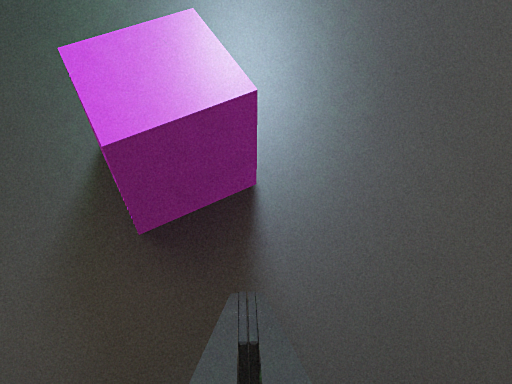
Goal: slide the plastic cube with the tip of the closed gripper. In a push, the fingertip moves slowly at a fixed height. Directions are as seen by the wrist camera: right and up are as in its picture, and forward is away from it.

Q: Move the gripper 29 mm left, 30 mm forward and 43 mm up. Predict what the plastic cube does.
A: It slides, and turns clockwise by about 15° (seen from above).
